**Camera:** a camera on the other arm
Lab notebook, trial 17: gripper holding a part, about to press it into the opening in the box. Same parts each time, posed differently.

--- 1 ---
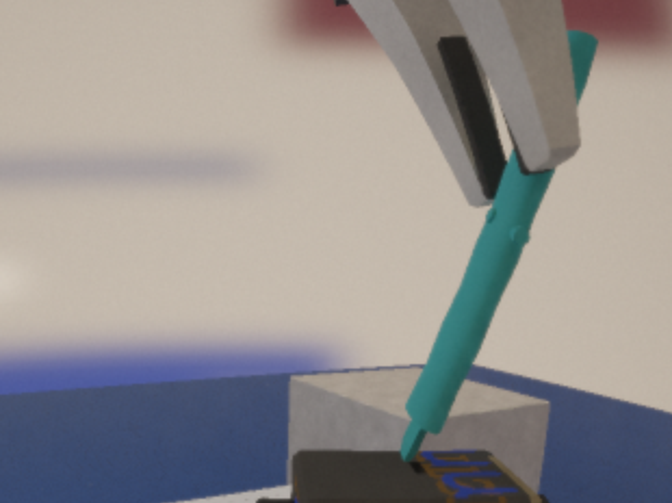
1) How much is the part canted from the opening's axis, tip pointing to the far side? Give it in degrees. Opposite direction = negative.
6
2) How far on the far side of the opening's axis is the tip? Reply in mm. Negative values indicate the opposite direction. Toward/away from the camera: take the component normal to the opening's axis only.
2
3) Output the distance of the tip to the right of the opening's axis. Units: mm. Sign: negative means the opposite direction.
-2
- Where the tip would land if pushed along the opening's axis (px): (403, 461)

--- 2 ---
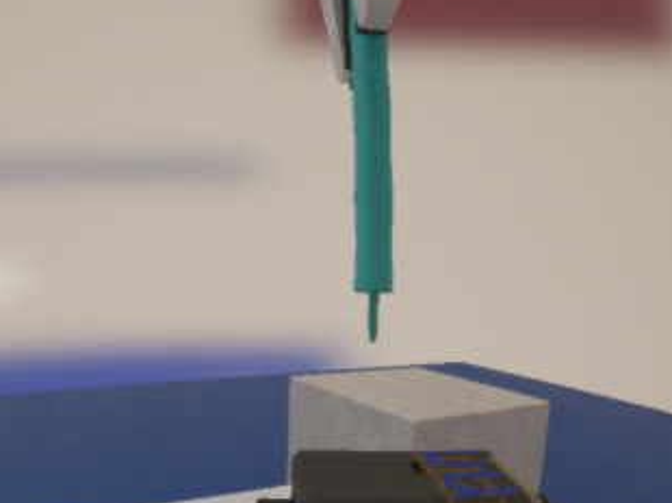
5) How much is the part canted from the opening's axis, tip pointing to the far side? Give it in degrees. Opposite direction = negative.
-6
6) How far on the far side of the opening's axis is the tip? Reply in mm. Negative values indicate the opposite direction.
-2
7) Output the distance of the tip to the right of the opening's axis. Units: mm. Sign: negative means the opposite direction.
-8
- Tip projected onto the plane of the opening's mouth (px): (365, 468)

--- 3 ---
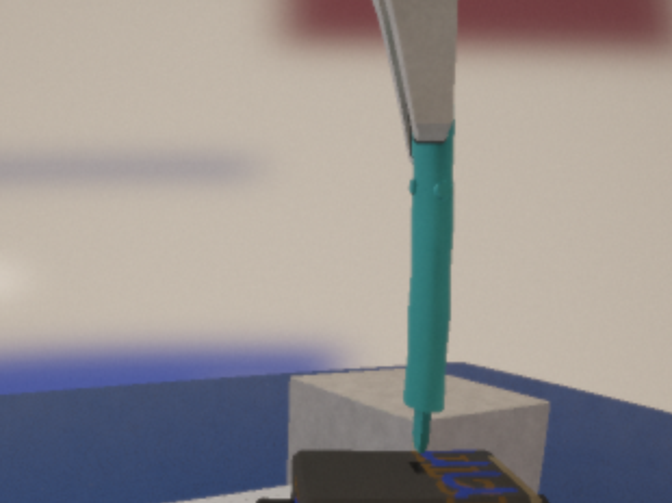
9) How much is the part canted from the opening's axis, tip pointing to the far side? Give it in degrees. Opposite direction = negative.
0
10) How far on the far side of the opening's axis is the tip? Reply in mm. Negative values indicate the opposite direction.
0
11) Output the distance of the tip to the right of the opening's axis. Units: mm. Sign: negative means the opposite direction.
0
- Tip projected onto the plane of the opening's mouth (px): (417, 467)

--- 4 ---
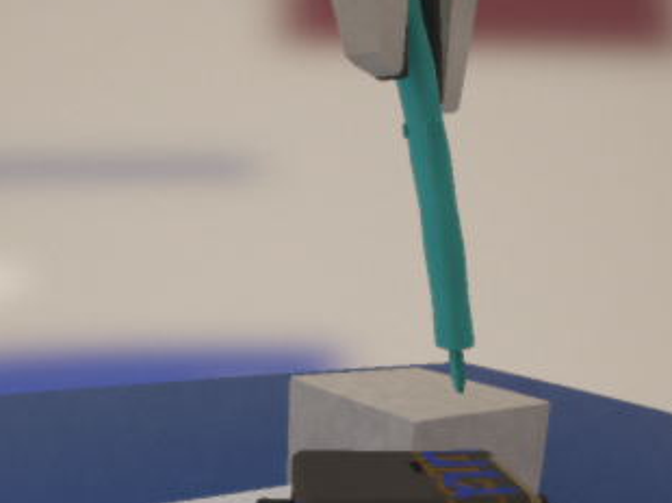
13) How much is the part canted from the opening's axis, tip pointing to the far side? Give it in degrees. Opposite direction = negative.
3
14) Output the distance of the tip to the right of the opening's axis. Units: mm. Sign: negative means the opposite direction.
5
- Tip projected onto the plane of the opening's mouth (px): (451, 467)

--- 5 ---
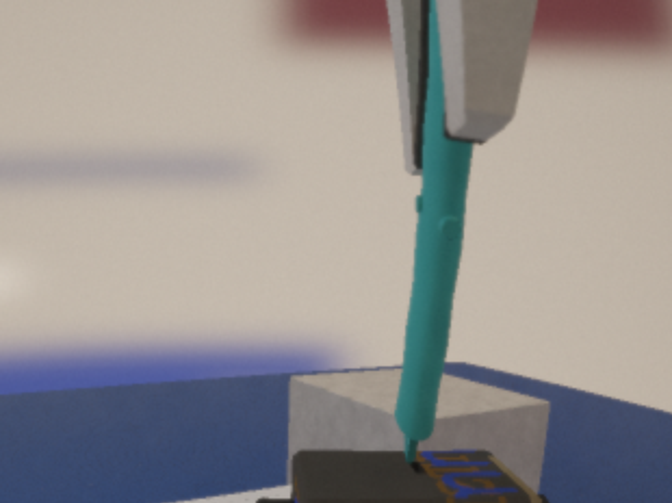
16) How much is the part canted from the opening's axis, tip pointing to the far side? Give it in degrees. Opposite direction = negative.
20
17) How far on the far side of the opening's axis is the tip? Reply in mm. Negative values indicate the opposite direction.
0
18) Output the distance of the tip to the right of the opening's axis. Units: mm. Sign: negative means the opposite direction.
-2
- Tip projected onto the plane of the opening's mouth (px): (407, 465)

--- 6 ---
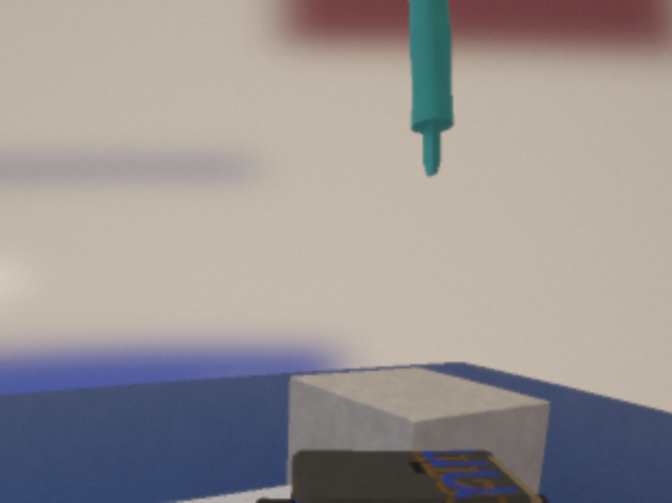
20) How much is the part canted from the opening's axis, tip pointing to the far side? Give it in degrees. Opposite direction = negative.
0
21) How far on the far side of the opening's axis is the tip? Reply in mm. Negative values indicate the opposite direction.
0
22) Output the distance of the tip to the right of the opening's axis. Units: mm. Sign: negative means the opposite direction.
0
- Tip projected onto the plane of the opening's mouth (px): (417, 467)

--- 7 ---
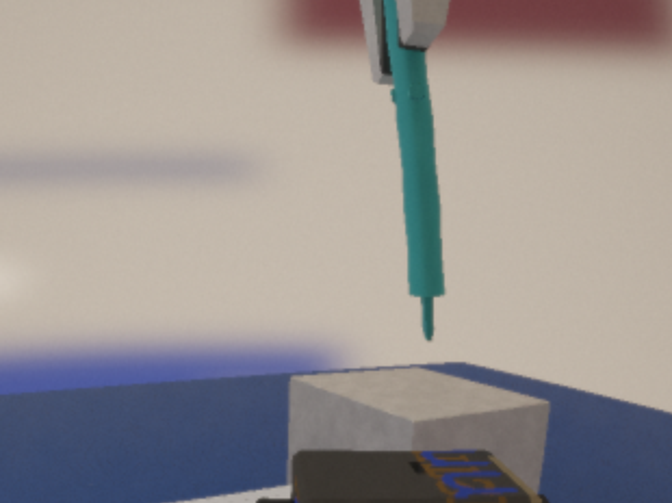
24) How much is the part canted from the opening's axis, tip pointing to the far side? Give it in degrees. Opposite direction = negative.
2
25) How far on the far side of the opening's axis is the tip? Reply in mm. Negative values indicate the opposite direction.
8
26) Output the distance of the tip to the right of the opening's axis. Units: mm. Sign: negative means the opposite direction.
0
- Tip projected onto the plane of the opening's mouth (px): (419, 452)

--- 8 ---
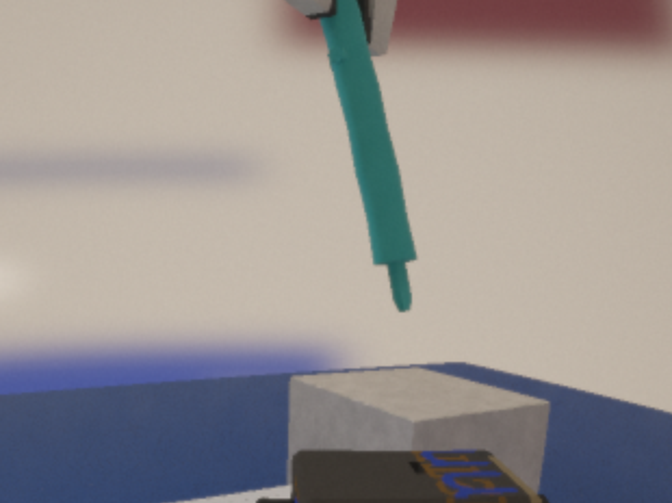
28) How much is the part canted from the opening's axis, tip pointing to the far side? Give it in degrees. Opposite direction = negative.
-3
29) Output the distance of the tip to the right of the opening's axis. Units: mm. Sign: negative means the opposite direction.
-3
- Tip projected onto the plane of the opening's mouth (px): (395, 466)
